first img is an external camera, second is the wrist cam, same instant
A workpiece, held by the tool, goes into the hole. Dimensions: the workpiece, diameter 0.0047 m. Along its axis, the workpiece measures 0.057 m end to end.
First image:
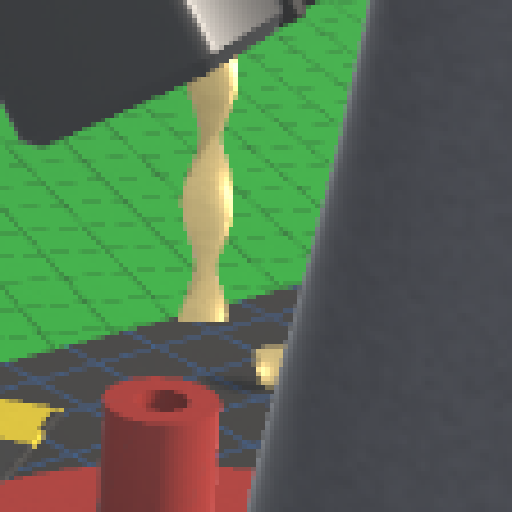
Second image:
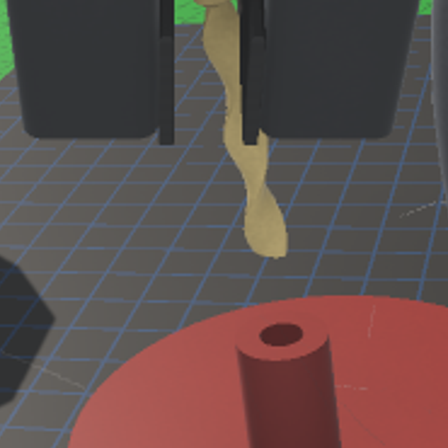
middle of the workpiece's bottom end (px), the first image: x=202, y=319
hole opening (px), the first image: x=162, y=400
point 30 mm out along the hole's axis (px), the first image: x=181, y=82
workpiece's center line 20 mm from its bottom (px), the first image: x=211, y=99
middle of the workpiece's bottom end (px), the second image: x=269, y=251
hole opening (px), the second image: x=281, y=334
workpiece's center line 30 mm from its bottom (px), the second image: x=218, y=10
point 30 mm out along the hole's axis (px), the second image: x=251, y=86
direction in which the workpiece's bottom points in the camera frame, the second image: [0.21, 0.91, 0.36]
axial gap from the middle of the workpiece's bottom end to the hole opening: 8.7 mm
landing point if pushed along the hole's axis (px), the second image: x=277, y=318
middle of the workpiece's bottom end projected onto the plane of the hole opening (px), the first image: x=197, y=410
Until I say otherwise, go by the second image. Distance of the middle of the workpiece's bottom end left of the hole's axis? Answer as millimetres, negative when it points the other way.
0.2
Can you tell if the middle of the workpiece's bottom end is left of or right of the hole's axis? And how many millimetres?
left, 0.2 mm
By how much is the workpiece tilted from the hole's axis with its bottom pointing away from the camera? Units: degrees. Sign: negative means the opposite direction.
4
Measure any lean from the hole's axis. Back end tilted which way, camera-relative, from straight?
Toward the camera.
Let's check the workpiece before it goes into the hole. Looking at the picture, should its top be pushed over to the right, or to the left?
Right
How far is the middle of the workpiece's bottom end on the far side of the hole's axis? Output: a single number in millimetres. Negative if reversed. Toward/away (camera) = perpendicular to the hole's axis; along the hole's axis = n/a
3.7
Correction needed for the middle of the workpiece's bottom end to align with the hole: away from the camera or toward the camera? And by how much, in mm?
toward, 3.7 mm
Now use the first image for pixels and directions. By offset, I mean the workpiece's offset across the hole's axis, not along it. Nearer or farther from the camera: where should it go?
farther
